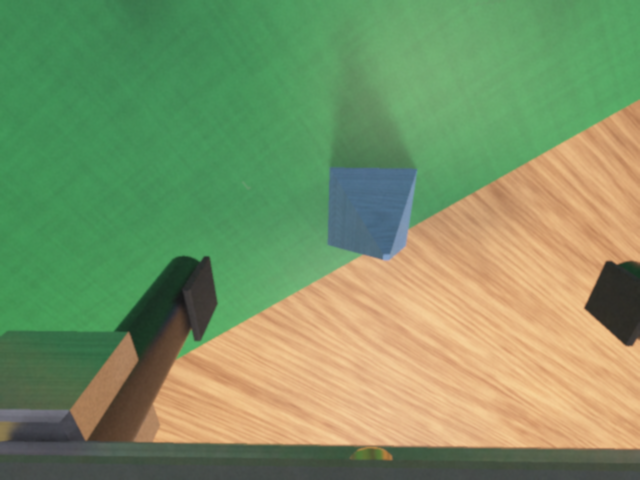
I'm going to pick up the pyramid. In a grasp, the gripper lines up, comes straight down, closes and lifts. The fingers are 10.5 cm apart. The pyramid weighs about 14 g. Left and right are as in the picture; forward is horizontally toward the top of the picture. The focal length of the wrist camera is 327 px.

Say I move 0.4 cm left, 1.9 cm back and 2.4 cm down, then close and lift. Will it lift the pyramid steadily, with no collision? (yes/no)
no

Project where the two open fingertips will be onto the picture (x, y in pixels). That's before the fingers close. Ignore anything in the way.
(230, 285) and (514, 288)

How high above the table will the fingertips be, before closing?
2.3 cm
